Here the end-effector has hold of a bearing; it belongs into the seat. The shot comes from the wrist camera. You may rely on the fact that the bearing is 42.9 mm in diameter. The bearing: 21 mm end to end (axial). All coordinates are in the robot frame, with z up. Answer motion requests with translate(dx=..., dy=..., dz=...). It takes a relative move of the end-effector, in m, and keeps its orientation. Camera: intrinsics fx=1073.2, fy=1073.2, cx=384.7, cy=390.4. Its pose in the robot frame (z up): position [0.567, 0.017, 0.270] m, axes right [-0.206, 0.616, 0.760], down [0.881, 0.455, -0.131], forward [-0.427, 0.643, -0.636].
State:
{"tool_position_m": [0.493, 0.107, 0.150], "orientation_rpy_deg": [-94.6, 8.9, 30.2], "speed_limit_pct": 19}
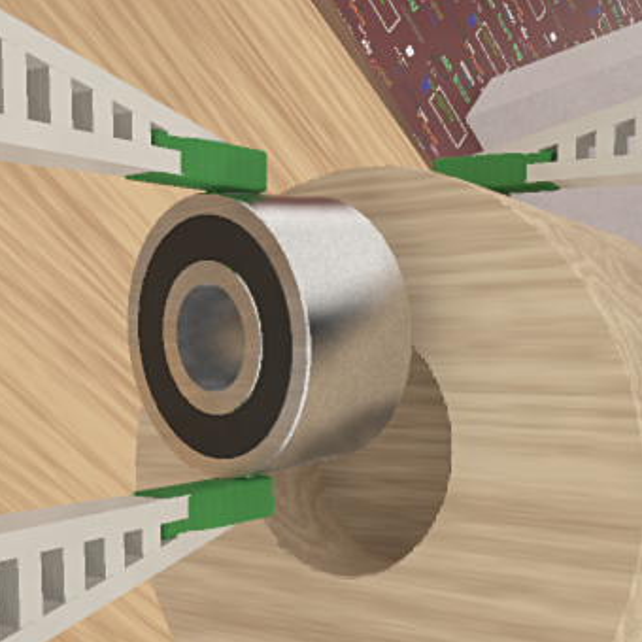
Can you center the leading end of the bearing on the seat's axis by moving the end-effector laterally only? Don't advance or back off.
translate(dx=0.017, dy=0.009, dz=-0.002)
